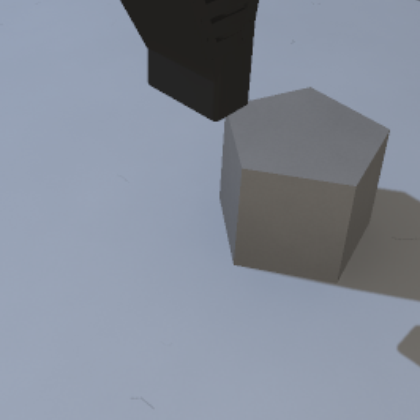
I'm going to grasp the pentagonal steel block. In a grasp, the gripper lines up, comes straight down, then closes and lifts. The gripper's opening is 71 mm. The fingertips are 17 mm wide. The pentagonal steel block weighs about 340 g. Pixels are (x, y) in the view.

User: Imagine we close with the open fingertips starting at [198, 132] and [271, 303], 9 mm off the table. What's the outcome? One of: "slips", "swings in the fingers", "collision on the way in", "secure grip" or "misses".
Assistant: secure grip
